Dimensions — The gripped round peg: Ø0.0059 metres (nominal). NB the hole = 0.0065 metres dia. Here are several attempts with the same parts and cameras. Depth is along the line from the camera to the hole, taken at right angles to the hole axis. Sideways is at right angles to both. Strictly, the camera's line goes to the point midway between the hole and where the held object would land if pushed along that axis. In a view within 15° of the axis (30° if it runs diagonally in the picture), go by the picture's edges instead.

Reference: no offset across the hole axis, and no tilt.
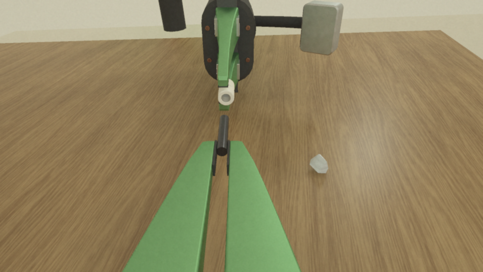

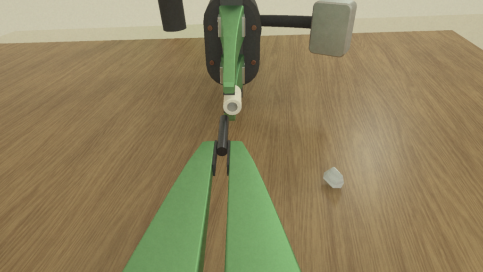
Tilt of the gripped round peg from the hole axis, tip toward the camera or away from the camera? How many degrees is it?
0°
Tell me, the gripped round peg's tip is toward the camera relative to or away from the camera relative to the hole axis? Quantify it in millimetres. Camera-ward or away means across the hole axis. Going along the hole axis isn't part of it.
away, 6.5 mm
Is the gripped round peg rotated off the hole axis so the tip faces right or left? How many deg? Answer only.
0°
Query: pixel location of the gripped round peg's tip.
(224, 118)
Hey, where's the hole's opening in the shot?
(232, 107)
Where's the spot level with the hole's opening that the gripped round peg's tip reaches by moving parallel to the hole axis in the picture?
(224, 116)

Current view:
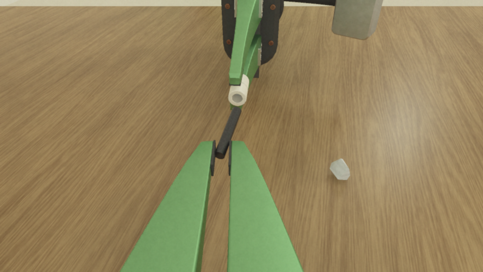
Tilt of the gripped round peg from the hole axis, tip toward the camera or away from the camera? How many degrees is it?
toward, 11°
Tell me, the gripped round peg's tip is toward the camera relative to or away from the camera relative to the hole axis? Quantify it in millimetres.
away, 2.2 mm
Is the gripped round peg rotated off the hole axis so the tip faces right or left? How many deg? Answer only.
right, 7°
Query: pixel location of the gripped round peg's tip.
(236, 110)
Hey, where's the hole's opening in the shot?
(237, 98)
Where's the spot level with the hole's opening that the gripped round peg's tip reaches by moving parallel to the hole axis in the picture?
(238, 101)

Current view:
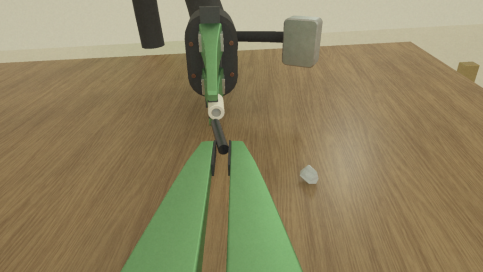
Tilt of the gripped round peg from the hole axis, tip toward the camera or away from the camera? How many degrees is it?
away, 4°
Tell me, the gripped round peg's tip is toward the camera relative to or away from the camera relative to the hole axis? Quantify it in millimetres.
toward, 4.3 mm
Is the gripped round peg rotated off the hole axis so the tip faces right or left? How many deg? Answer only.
left, 6°
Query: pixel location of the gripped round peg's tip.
(215, 123)
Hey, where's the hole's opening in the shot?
(216, 112)
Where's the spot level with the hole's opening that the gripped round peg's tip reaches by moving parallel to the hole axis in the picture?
(214, 107)

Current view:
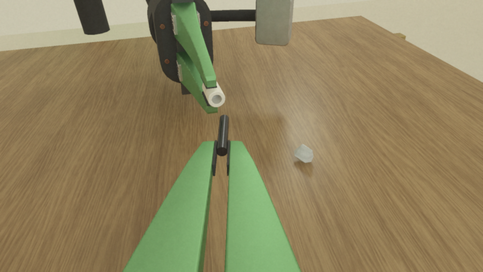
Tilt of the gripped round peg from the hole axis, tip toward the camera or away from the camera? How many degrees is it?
away, 6°
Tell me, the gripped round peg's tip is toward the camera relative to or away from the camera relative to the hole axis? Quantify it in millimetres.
away, 6.1 mm
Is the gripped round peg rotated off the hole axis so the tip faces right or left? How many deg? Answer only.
right, 14°
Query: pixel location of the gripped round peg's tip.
(224, 118)
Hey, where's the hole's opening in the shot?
(216, 99)
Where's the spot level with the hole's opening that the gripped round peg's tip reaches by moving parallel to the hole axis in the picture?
(218, 107)

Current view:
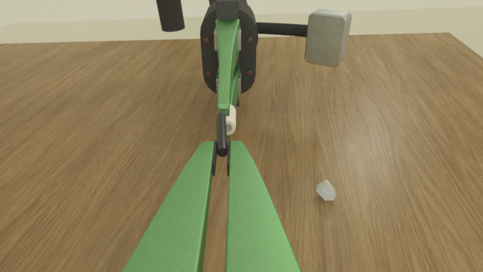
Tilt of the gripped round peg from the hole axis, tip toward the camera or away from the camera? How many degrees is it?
toward, 1°
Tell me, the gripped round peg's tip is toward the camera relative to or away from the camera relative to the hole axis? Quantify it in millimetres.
toward, 9.4 mm
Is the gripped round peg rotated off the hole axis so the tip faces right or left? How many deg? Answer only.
left, 4°
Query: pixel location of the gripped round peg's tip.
(221, 117)
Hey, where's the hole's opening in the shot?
(226, 128)
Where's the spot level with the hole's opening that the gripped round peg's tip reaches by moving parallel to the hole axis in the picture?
(221, 114)

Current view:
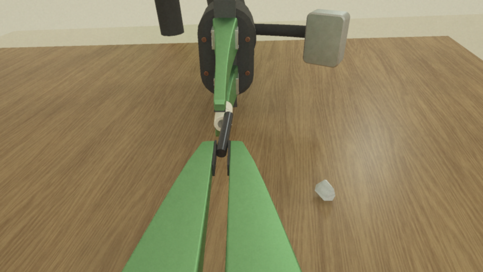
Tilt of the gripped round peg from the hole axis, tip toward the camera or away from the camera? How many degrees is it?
toward, 6°
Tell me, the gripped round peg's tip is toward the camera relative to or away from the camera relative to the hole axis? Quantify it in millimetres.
toward, 7.2 mm
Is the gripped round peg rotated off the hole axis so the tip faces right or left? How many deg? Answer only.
right, 5°
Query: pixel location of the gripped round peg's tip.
(228, 115)
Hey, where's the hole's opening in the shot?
(222, 124)
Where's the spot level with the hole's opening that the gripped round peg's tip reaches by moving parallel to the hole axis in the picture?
(228, 114)
